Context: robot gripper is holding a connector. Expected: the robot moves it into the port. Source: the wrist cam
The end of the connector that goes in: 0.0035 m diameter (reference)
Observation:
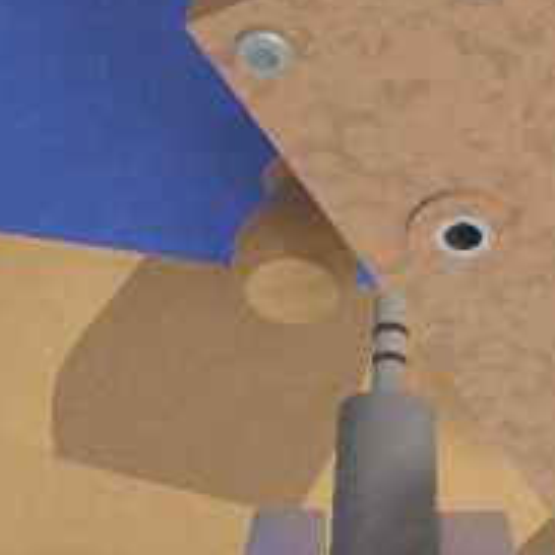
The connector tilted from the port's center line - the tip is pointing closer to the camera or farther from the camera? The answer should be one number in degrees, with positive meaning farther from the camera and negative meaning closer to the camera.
-7.4
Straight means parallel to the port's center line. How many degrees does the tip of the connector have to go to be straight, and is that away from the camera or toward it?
7.4°, away from the camera
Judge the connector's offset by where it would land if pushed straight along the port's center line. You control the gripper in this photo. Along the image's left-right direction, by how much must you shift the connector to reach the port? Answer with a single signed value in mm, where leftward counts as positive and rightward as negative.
-7.3 mm
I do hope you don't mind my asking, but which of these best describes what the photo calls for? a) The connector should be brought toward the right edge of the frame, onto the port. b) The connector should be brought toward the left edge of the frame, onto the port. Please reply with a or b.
a
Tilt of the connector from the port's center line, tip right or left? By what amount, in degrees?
left, 0.4 degrees
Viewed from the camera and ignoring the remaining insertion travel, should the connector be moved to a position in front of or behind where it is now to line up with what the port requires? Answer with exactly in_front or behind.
in_front
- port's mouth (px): (463, 236)
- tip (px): (391, 297)
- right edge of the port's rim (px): (482, 237)
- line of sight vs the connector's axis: 54.4 degrees
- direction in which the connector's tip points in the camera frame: [0.02, -0.76, 0.65]
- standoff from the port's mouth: 7.9 mm
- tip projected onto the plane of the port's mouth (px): (393, 242)
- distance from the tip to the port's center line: 7.4 mm
